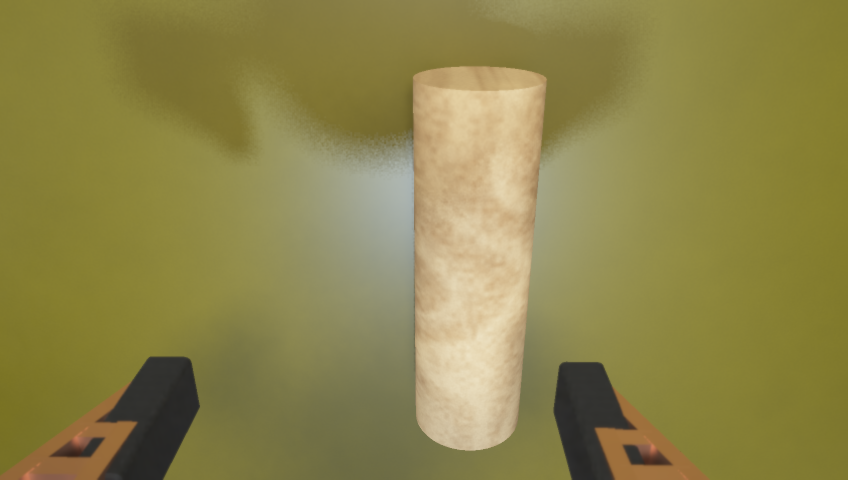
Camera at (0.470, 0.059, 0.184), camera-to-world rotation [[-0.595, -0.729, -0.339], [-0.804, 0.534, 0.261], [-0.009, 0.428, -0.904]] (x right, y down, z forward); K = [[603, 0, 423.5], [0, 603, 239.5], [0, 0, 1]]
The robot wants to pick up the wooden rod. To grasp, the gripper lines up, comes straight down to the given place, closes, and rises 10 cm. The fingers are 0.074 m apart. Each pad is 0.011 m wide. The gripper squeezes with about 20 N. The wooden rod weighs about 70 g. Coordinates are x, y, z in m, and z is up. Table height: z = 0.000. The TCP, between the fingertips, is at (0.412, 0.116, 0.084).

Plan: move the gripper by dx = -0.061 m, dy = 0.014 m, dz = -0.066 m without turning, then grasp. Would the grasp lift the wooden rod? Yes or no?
Yes

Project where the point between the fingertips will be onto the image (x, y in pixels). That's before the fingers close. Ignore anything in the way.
(468, 394)

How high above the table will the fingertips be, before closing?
0.018 m
